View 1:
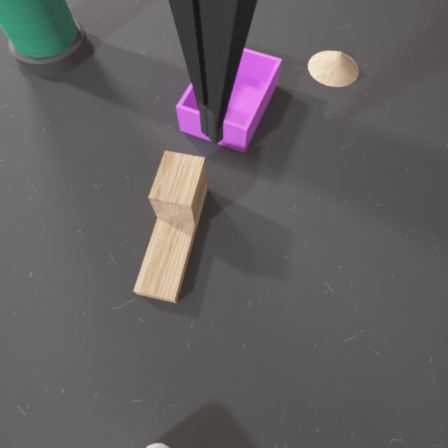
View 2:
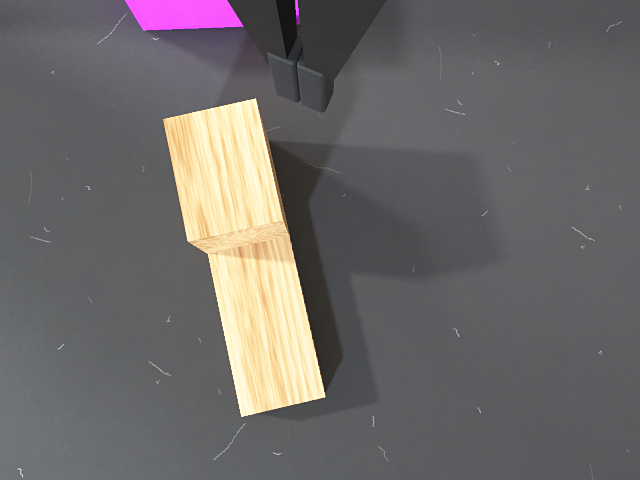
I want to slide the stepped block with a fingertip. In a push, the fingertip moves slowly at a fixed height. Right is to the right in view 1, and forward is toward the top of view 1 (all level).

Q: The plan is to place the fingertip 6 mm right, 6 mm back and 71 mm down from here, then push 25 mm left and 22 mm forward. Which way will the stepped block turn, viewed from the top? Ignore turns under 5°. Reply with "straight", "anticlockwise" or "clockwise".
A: anticlockwise
